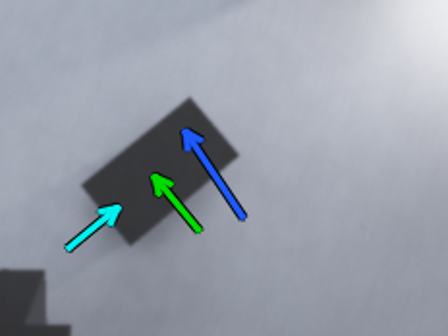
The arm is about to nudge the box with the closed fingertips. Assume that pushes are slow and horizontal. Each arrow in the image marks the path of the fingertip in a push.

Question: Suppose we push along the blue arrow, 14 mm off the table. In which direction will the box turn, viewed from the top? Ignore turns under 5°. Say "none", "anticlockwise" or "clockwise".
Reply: anticlockwise
